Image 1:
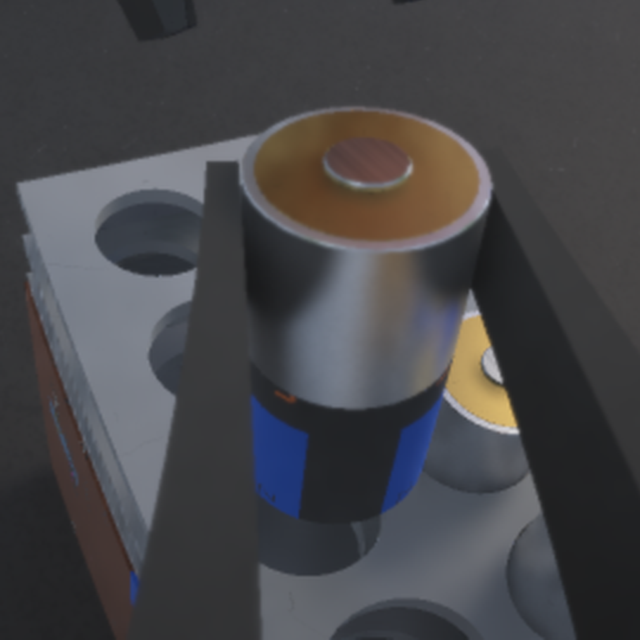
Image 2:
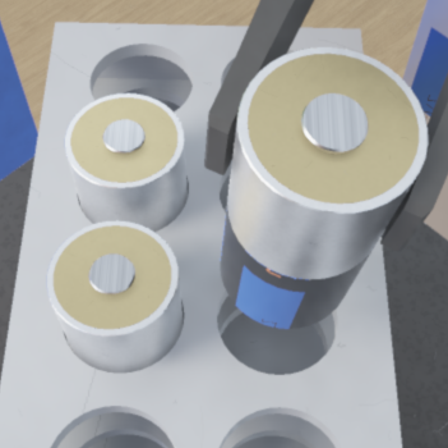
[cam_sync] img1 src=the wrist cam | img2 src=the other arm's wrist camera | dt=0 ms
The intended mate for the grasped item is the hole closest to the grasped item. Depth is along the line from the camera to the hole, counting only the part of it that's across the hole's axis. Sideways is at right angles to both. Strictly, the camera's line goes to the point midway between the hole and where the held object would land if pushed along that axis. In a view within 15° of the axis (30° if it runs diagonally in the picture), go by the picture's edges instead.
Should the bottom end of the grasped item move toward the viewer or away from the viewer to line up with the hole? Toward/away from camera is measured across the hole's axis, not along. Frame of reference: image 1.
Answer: Away
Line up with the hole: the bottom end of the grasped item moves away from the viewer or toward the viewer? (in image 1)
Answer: Away
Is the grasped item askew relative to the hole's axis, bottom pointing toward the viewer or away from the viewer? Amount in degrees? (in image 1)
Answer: Toward, 3°
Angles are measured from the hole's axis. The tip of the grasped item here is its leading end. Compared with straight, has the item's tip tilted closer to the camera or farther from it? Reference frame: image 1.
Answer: Closer to the camera.
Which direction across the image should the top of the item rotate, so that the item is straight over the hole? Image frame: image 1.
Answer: Right
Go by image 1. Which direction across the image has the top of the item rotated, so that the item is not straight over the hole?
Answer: Left
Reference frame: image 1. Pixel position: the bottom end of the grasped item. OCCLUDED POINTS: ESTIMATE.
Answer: [332, 448]
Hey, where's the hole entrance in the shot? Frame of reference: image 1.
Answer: [305, 501]
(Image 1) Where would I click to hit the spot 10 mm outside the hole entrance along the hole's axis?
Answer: [313, 479]
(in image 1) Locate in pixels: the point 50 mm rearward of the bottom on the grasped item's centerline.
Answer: [360, 233]
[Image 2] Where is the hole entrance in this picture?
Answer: [277, 318]
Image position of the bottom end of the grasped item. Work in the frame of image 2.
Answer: [285, 266]
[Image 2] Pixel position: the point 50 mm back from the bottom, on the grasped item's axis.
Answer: [322, 159]
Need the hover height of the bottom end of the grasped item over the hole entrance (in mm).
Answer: 25.5 mm
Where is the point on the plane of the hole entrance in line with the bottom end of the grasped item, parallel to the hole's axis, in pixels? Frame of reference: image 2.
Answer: [277, 311]
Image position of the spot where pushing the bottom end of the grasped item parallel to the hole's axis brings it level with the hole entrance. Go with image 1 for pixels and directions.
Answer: [309, 509]
